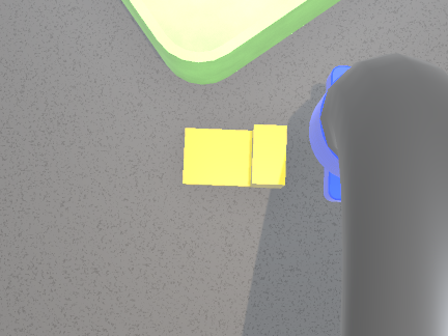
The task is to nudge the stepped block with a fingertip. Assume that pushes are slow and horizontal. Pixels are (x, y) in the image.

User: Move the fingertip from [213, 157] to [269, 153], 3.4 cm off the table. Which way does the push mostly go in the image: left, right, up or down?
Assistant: right

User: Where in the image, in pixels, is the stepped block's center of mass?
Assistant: [249, 157]

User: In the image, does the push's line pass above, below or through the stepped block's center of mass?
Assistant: Through it

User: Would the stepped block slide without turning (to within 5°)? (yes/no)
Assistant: yes
